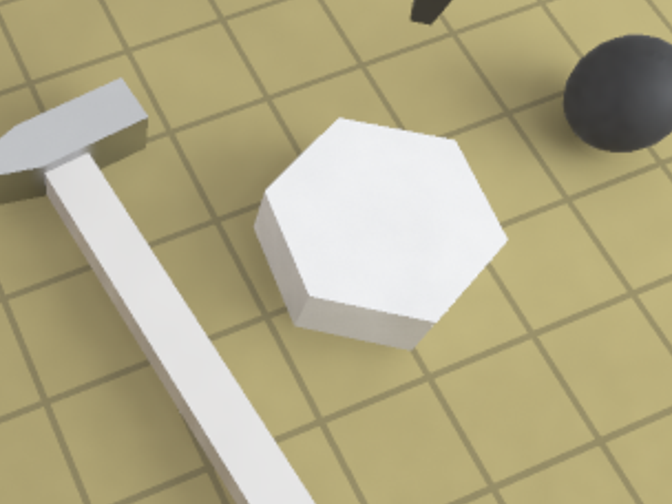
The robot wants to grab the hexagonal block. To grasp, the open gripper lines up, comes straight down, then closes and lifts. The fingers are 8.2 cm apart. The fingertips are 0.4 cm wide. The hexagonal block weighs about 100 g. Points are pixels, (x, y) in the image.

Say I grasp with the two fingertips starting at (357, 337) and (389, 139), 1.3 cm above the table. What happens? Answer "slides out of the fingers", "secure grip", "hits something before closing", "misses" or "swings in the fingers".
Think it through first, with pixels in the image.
Way in: clear.
The fingers overlap it by 1.3 cm from their tips.
Width at the pads: 7.1 cm
Once gripped, the pads press on it head-on.
Weight: about 100 g
Center of mass: (374, 233), 0.2 cm horizontally from the middle of where it's gripped
The pads can hold that.
Answer: secure grip
